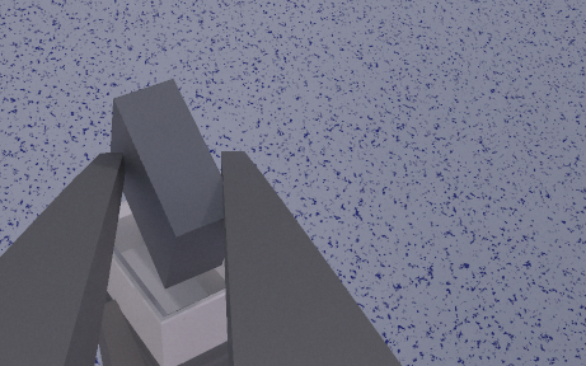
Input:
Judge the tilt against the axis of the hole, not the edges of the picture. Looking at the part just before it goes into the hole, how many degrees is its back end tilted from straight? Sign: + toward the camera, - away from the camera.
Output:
+29°
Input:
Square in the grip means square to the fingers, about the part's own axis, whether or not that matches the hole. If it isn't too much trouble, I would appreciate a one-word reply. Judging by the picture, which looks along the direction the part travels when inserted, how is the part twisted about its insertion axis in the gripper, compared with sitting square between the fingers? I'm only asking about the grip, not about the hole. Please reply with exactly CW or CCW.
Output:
CCW
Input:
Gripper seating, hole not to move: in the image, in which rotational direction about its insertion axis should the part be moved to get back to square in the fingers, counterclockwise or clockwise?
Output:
Clockwise
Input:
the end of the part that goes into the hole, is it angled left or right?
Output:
left
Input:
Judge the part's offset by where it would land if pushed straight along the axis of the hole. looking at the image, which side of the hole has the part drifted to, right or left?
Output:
right
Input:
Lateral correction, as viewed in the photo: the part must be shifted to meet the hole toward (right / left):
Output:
Left
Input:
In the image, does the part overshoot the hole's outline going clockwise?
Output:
Yes.
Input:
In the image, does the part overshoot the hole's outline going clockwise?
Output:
Yes.
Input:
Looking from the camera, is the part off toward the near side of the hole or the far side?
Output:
Near side
